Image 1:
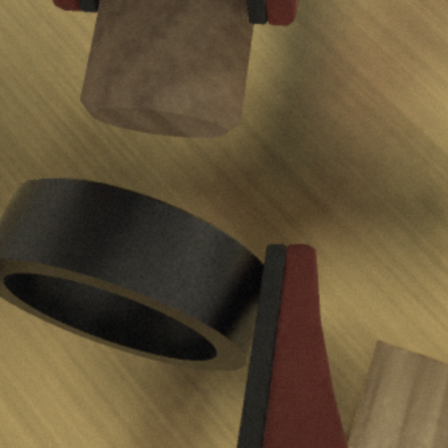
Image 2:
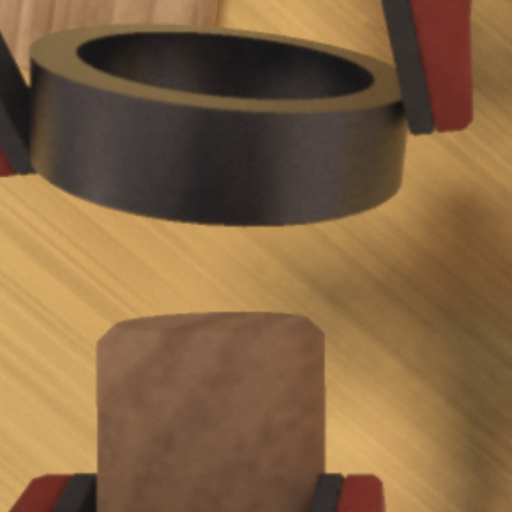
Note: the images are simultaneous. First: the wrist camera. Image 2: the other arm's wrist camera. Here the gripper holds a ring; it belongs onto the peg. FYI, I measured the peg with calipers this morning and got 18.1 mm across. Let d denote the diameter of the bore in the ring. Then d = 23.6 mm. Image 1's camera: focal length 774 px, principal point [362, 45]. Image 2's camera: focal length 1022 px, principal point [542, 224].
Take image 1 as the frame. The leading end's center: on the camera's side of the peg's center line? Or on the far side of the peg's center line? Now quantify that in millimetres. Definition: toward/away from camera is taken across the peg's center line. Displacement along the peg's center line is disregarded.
2.5 mm to the far side
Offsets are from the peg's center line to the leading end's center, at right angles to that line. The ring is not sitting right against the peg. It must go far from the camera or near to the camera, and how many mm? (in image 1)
Near to the camera, by 2.5 mm.
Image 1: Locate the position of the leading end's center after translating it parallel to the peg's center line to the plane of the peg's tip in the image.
[164, 128]
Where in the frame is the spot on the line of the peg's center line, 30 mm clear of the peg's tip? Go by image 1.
[112, 410]
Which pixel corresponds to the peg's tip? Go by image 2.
[214, 320]
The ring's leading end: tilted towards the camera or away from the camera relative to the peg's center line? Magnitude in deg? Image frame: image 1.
15° away
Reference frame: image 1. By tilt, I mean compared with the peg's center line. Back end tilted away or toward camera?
toward
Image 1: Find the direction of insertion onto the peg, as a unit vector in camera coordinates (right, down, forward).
[0.09, -0.95, 0.30]
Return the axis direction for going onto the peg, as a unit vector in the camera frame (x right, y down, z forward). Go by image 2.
[0.00, 1.00, 0.02]
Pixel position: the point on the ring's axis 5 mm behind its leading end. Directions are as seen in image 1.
[126, 285]
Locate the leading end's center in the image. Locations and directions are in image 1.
[145, 242]
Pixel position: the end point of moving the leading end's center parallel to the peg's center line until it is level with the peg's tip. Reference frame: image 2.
[226, 317]
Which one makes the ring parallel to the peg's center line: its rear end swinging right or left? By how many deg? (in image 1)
14° right
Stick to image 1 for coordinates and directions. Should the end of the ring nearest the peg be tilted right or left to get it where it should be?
left
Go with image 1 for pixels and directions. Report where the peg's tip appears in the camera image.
[160, 123]
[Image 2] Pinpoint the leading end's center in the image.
[226, 164]
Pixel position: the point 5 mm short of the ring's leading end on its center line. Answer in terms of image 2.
[229, 107]
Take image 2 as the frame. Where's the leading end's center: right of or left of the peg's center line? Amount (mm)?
1.0 mm right
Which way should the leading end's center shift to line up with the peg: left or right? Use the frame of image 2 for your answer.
Left
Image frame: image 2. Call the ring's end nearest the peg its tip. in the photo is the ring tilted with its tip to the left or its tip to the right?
left
